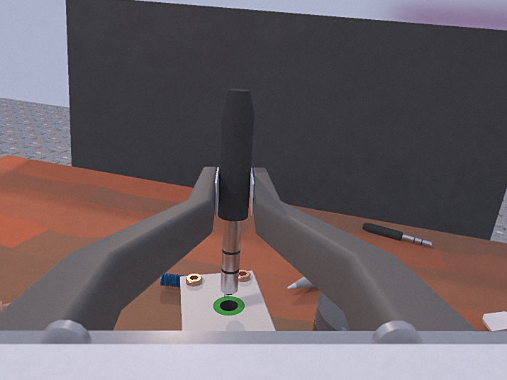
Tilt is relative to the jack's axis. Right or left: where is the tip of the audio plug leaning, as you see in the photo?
left
